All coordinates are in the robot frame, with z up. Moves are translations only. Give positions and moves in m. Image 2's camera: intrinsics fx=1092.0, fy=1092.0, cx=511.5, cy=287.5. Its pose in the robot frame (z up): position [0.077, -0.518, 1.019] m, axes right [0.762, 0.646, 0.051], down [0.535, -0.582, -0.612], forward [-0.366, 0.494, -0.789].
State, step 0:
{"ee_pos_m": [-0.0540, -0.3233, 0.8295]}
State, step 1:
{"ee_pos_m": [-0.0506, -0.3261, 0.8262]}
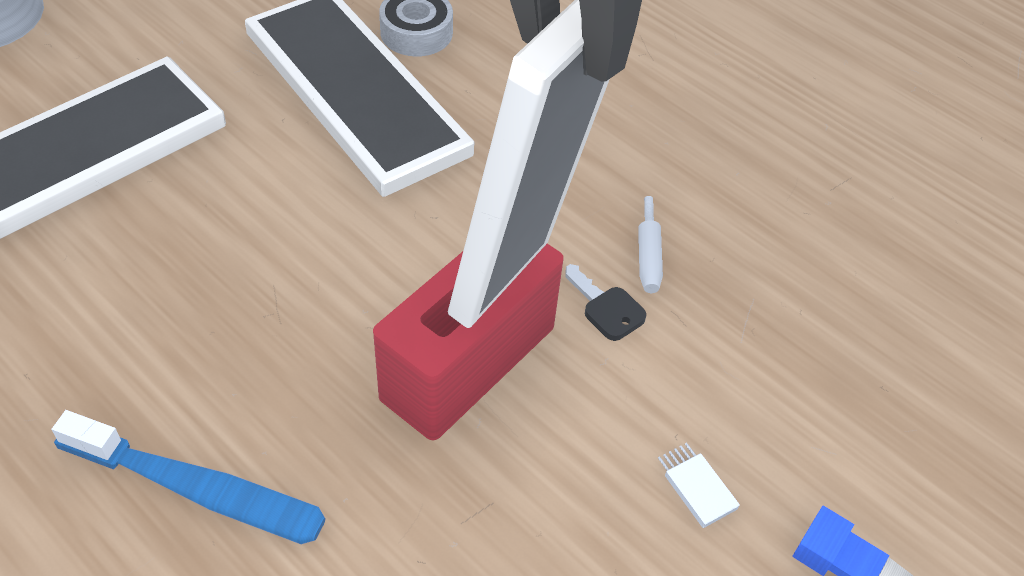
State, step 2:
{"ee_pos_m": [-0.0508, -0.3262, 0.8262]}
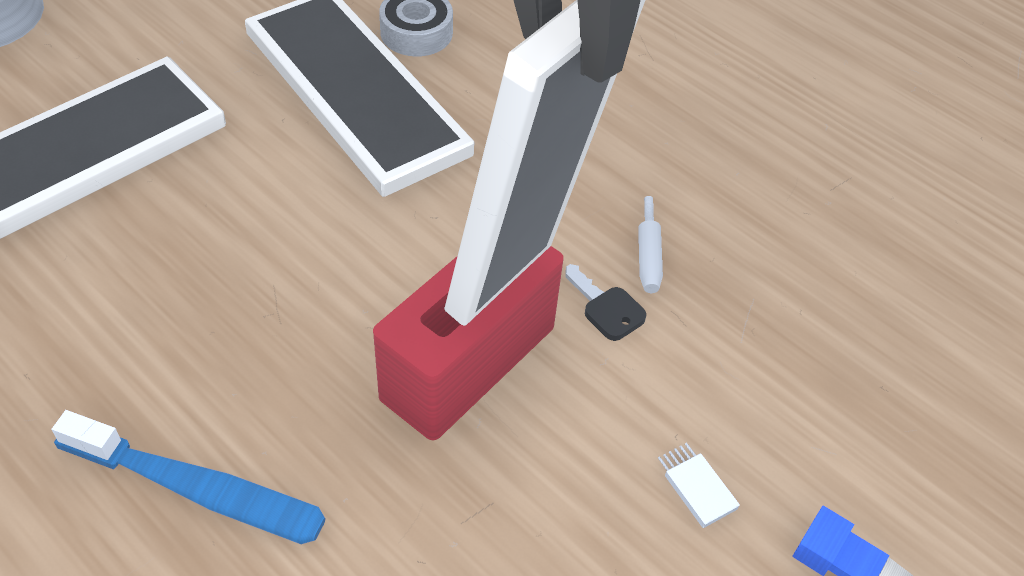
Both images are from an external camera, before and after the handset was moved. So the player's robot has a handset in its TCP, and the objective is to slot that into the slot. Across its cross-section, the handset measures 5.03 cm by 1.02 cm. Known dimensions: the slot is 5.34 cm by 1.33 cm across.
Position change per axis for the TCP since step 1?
[-0.0002, -0.0001, 0.0000]
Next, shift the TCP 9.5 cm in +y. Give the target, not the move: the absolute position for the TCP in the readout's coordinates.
[-0.0508, -0.2312, 0.8262]
